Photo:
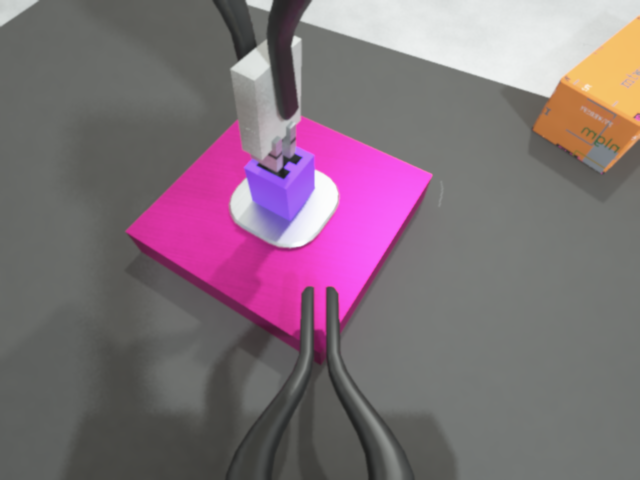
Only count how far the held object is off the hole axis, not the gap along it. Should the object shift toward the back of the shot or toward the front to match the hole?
Toward the back
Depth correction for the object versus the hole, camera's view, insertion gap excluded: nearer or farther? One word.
farther
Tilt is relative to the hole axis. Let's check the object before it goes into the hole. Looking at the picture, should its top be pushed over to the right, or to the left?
Left
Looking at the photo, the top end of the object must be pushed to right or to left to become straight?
left
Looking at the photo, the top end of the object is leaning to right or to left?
right
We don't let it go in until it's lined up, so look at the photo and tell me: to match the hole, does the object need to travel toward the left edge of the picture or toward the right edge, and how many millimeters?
Toward the right edge, 1.5 mm
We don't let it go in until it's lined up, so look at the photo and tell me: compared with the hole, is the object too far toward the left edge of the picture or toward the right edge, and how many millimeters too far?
Toward the left edge, 1.5 mm
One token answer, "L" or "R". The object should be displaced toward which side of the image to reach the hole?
R
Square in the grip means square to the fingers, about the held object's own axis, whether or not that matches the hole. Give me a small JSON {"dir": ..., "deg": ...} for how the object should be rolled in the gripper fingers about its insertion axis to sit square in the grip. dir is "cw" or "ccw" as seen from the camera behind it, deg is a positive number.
{"dir": "cw", "deg": 6}
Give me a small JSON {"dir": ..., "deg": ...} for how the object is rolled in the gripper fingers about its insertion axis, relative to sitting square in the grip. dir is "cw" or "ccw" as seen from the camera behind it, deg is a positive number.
{"dir": "ccw", "deg": 6}
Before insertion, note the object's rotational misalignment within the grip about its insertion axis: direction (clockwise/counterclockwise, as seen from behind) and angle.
Counterclockwise, 6°
